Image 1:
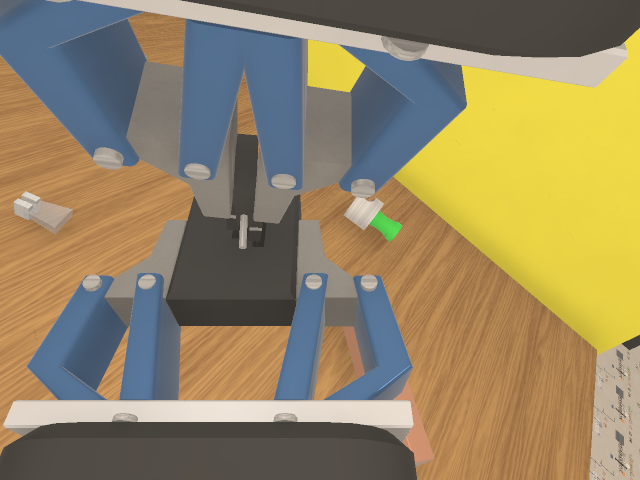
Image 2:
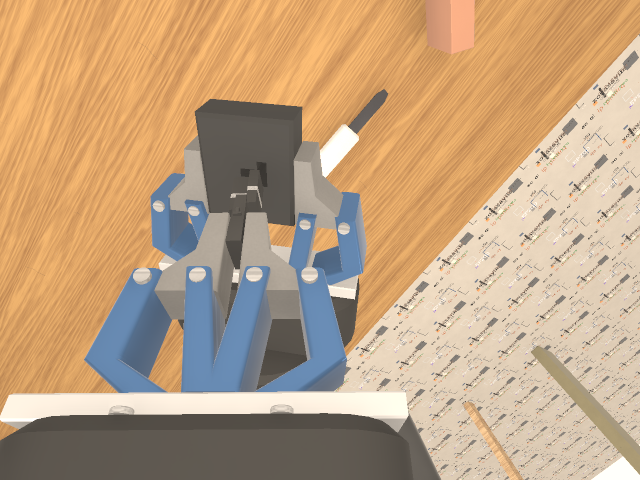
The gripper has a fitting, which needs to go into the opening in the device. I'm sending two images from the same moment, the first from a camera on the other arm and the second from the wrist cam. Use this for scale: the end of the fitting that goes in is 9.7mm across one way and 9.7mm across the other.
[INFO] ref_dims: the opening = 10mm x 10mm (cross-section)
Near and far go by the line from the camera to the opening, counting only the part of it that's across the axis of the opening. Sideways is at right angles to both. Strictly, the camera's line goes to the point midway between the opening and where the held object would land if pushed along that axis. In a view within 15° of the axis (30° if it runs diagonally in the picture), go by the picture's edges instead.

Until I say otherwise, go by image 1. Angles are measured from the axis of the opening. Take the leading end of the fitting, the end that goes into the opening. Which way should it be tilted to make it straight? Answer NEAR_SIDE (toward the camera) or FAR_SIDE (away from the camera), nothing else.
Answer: NEAR_SIDE
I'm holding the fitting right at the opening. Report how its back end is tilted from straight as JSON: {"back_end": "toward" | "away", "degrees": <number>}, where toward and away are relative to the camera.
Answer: {"back_end": "toward", "degrees": 19}
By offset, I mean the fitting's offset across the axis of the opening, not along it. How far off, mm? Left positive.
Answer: 1 mm
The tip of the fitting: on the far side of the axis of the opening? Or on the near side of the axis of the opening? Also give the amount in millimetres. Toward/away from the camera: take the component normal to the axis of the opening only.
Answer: 0 mm
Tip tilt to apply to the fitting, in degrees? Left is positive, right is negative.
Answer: -6°
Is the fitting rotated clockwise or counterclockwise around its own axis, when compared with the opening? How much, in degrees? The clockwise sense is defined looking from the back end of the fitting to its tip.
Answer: 3 deg counterclockwise
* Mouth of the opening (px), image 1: (248, 234)
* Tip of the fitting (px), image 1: (244, 226)
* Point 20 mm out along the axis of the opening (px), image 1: (239, 185)
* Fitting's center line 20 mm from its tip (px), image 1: (245, 193)
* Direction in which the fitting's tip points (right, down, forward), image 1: [-0.18, 0.39, 0.91]
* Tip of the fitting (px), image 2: (248, 179)
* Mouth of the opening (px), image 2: (253, 173)
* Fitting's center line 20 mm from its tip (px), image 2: (242, 222)
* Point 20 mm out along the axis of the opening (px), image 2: (235, 200)
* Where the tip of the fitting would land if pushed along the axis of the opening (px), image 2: (251, 174)
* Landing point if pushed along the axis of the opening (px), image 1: (245, 235)
